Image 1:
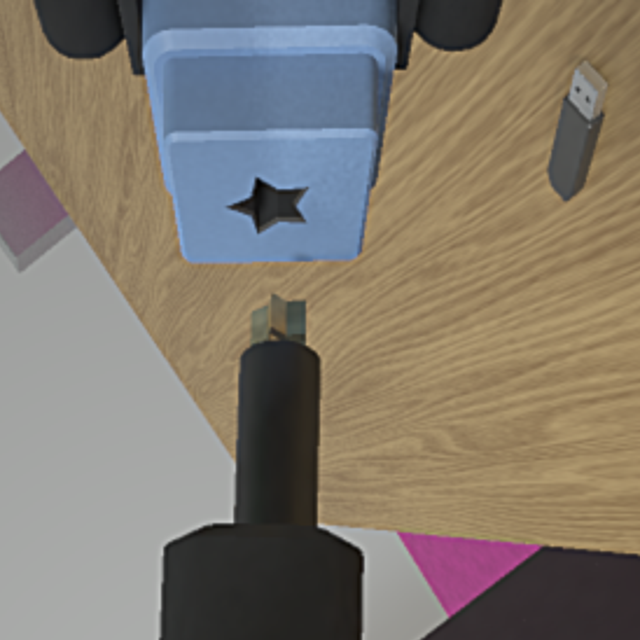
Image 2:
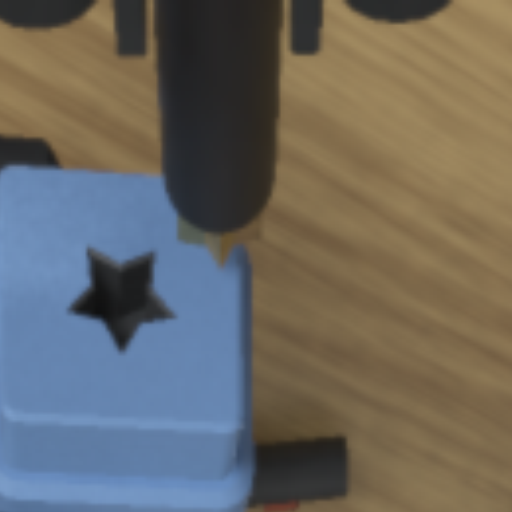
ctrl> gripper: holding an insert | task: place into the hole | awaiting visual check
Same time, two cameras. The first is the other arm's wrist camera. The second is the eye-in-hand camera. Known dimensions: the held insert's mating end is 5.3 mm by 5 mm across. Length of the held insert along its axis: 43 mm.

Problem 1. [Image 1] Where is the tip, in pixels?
[281, 311]
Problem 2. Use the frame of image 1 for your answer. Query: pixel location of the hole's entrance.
[271, 206]
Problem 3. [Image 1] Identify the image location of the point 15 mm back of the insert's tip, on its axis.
[277, 468]
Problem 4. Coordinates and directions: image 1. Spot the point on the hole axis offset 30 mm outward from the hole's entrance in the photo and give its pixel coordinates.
[275, 562]
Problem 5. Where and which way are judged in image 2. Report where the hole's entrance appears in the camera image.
[121, 296]
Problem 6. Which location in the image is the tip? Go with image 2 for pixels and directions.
[219, 227]
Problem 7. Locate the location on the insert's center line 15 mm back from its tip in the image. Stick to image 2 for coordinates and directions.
[218, 33]
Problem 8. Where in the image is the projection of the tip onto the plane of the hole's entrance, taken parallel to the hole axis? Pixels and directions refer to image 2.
[210, 288]
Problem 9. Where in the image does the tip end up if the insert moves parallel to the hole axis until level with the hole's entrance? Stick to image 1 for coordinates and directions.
[281, 249]
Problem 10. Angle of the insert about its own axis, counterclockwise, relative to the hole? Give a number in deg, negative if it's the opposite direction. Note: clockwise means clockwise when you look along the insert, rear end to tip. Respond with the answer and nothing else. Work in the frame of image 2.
1
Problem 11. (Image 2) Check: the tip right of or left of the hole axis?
right
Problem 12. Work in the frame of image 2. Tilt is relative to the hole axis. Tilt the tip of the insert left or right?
Left
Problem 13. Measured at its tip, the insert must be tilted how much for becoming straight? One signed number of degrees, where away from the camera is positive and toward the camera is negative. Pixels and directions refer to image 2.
-3°
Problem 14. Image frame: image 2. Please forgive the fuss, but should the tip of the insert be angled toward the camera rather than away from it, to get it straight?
Yes
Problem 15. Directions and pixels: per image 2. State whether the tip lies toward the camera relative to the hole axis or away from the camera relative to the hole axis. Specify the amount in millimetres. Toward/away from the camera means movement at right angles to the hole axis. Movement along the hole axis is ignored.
away, 1.6 mm
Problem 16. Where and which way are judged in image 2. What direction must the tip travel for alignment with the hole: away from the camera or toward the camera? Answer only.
toward
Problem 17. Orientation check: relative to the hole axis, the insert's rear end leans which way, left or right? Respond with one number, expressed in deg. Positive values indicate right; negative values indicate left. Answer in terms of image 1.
-2
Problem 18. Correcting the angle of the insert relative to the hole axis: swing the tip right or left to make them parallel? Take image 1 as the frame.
left
